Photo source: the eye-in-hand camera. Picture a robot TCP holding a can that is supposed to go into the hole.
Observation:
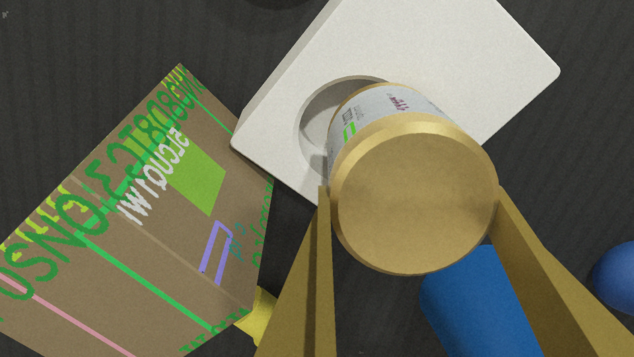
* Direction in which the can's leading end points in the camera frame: [0.01, -0.36, 0.93]
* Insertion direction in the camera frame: [0.00, -0.50, 0.86]
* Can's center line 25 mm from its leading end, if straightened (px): (393, 173)
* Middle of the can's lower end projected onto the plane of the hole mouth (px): (382, 135)
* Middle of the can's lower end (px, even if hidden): (383, 138)
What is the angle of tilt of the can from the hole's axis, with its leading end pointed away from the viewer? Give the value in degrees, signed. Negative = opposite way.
9
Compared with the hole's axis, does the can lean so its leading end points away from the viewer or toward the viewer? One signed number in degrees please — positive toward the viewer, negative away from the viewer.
-9
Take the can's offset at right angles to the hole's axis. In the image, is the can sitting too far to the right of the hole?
Yes
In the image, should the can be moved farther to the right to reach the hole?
No
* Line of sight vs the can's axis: 18 degrees
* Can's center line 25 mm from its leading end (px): (394, 161)
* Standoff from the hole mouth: 3 mm
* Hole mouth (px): (356, 138)
